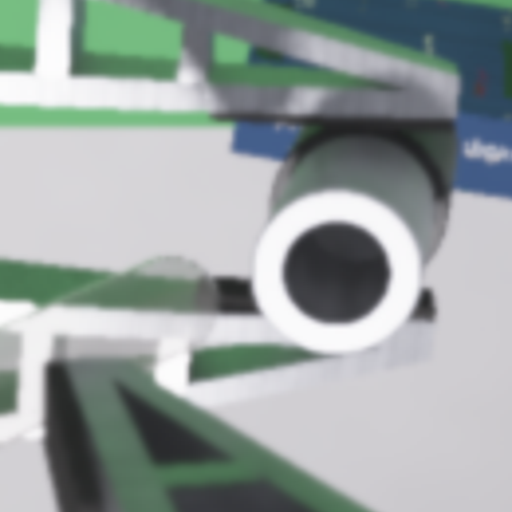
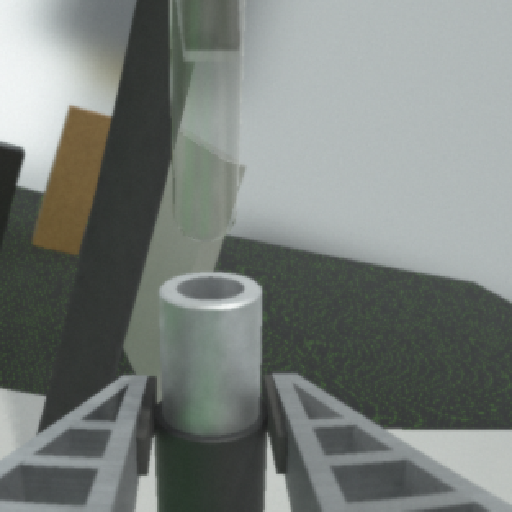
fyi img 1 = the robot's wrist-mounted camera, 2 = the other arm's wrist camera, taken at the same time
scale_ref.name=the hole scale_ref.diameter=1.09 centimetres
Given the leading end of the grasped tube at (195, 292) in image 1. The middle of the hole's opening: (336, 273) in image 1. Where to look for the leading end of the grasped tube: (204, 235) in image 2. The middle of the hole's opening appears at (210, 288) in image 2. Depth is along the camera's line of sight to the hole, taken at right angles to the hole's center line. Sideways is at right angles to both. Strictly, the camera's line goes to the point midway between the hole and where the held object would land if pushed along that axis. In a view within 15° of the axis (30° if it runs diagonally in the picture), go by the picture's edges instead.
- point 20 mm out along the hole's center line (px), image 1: (310, 345)
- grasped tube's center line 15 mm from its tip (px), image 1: (98, 339)
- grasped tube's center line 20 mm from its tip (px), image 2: (206, 107)
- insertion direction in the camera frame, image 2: [0.01, 1.00, 0.09]
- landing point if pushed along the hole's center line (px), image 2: (205, 315)
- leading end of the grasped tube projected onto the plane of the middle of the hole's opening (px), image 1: (218, 253)
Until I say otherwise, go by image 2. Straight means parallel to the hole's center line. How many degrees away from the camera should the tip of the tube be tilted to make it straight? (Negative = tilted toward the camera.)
-21°
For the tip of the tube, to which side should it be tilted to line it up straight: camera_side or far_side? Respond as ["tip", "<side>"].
["tip", "camera_side"]
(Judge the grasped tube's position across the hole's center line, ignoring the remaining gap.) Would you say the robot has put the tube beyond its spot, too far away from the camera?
No
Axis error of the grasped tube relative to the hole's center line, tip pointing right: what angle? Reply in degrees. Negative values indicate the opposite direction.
-1
